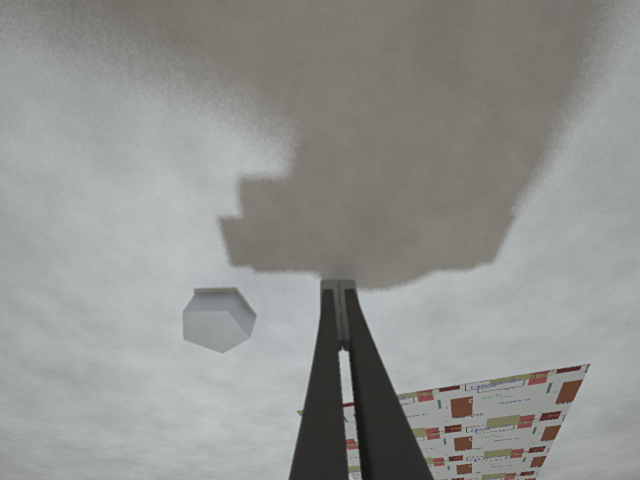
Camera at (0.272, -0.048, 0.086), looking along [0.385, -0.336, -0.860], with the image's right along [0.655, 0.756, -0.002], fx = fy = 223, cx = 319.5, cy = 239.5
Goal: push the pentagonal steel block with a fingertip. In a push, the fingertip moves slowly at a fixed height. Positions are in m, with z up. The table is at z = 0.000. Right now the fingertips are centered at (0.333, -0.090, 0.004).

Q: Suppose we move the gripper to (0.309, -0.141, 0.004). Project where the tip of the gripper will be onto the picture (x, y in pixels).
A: (232, 307)

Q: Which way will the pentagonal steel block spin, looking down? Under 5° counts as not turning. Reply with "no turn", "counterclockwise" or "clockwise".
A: counterclockwise
